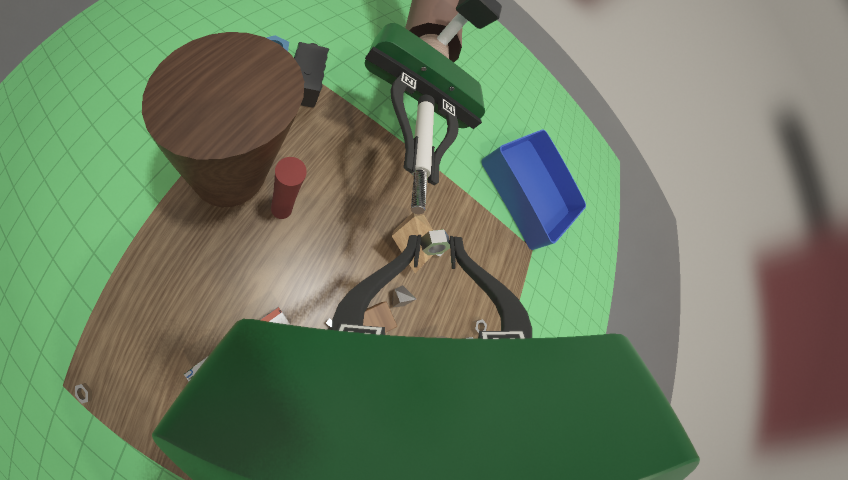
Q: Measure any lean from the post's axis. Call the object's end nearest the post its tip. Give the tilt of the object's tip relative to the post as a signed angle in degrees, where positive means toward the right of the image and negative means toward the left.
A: -14°

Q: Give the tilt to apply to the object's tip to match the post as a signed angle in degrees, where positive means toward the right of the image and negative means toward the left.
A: +14°

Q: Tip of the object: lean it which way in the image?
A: Right

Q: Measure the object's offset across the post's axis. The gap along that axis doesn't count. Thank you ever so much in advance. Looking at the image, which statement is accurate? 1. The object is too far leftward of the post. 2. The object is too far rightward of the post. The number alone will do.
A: 2

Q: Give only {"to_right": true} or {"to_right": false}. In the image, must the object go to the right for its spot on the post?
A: {"to_right": false}

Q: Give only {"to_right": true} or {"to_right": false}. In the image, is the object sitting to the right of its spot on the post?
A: {"to_right": true}

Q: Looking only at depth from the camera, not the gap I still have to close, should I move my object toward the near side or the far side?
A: Toward the far side.

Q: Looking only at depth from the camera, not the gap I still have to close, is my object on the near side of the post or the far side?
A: It's on the near side.

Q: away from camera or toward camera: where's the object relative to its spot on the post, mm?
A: toward camera, 3 mm
